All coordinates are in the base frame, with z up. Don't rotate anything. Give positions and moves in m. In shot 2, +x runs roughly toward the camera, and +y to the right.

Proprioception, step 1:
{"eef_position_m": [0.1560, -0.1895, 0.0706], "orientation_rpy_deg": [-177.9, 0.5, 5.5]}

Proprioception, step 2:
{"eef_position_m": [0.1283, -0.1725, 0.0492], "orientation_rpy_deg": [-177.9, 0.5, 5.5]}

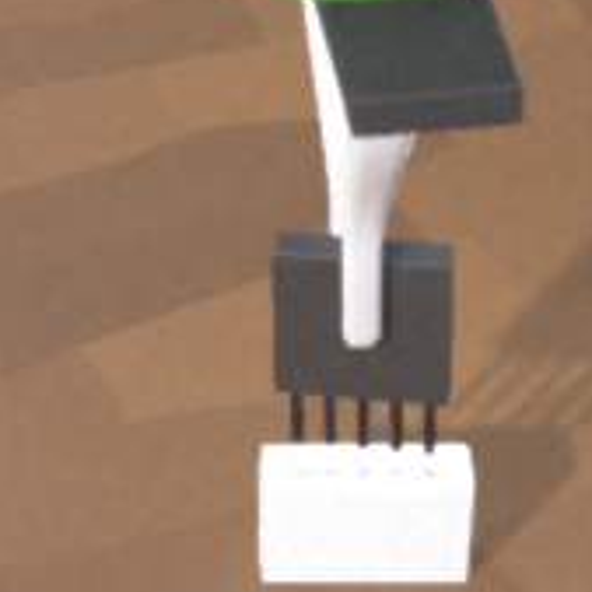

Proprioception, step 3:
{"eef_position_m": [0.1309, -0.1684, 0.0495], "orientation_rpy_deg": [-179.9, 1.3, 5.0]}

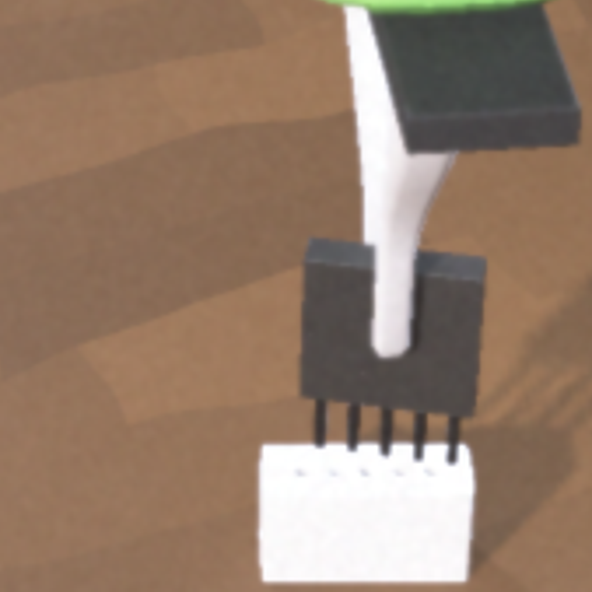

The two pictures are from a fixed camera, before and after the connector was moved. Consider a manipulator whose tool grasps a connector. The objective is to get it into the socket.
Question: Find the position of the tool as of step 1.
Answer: [0.1560, -0.1895, 0.0706]
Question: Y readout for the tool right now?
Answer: -0.1684 m
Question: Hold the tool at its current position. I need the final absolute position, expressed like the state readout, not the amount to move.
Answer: [0.1309, -0.1684, 0.0495]
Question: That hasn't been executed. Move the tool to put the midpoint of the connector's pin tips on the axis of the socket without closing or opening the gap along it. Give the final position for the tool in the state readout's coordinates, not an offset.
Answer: [0.1255, -0.1706, 0.0495]
